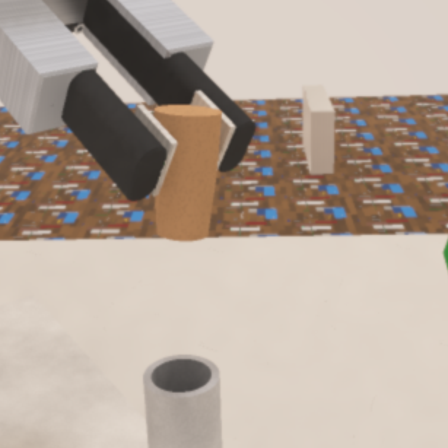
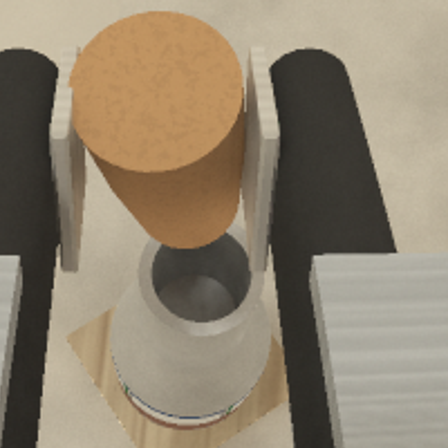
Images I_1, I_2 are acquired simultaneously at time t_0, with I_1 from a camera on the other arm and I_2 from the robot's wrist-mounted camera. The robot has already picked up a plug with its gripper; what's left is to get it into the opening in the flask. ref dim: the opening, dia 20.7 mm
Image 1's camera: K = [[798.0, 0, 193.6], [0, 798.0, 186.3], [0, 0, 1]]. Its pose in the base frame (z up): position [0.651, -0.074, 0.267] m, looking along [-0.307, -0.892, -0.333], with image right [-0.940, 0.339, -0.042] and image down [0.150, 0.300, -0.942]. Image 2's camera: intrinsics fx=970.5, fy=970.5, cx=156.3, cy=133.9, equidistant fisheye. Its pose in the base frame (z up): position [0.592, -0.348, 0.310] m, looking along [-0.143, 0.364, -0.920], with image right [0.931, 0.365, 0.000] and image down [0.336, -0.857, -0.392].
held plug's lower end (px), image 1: (182, 233)
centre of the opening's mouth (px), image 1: (181, 375)
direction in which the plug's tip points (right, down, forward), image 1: [-0.05, 0.97, 0.25]
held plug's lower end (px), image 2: (186, 197)
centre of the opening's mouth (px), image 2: (201, 273)
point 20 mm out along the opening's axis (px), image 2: (206, 246)
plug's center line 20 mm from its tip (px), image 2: (172, 150)
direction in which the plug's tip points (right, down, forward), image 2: [0.12, 0.38, 0.92]
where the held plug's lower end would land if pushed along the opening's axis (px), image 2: (179, 278)
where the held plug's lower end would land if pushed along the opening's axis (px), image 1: (189, 368)
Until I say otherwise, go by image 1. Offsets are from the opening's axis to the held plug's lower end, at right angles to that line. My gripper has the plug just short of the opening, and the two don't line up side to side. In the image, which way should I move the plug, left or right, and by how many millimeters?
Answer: Left, 3 mm
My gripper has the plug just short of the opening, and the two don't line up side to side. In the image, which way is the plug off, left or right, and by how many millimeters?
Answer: Right, 3 mm
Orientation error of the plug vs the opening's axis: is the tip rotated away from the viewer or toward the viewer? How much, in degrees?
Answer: 4.8 degrees toward
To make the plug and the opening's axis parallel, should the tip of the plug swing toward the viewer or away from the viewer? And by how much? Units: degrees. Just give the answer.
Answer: 4.8 degrees away
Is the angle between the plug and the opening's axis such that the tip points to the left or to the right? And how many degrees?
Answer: 5.2 degrees left
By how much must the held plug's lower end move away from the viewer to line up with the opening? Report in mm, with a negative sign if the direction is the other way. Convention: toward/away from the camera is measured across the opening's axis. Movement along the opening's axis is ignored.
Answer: -4
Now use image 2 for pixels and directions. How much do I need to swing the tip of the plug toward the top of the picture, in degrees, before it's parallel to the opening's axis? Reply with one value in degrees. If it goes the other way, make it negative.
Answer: -0.4
